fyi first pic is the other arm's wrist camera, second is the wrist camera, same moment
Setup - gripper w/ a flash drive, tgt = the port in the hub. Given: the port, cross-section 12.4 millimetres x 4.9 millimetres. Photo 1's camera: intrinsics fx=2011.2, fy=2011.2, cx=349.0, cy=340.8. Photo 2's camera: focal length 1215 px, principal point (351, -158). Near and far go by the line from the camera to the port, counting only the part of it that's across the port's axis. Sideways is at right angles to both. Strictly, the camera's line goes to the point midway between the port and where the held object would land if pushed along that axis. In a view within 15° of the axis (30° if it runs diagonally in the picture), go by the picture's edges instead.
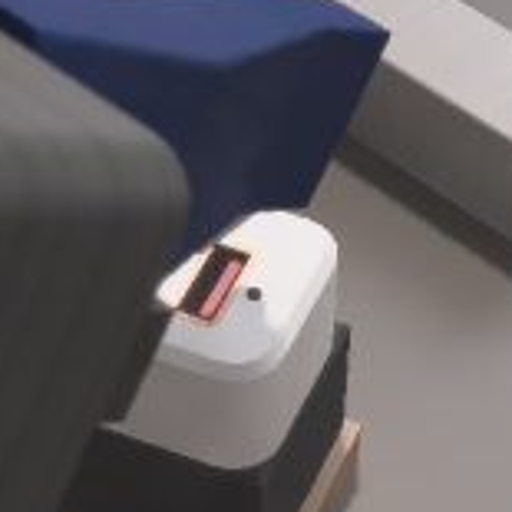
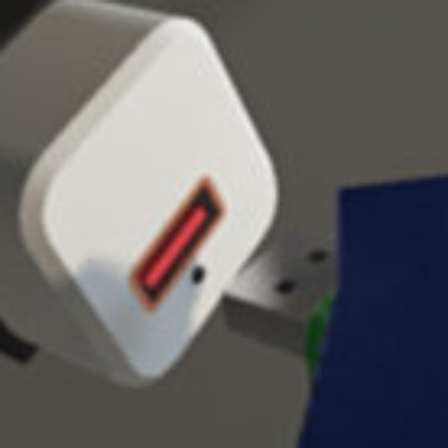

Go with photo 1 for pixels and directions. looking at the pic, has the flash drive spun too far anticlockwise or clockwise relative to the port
clockwise
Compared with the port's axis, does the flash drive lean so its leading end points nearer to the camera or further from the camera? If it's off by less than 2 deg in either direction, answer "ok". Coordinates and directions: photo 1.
ok
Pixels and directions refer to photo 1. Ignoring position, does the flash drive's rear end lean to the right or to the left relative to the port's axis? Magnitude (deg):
0 deg
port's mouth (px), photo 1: (214, 281)
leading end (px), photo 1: (221, 221)
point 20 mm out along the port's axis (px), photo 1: (213, 162)
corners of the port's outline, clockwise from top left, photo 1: (216, 242), (252, 254), (211, 322), (174, 310)
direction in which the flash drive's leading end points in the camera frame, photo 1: [-0.05, 0.66, 0.75]
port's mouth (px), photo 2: (178, 242)
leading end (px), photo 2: (260, 275)
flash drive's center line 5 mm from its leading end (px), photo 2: (299, 289)
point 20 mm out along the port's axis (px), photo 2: (329, 295)
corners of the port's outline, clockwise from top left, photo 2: (204, 181), (221, 212), (152, 306), (133, 276)
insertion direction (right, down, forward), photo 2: [-0.81, -0.06, 0.59]
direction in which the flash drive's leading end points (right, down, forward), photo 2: [-0.81, -0.06, 0.59]
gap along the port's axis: 10.8 mm
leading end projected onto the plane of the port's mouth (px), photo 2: (182, 248)
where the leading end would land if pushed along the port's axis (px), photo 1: (221, 283)
